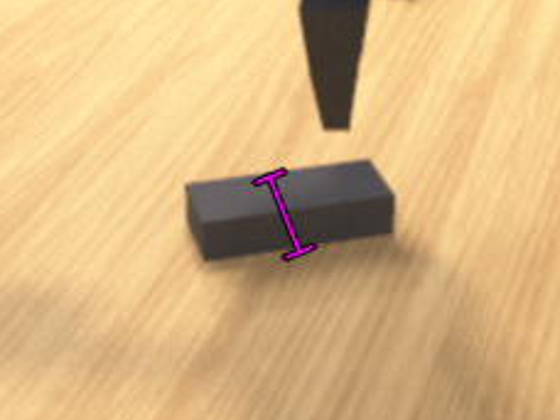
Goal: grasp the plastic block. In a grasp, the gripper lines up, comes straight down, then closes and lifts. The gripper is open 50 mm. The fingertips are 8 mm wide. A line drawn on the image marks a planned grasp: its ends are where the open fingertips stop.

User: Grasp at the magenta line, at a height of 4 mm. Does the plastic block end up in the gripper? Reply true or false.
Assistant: true
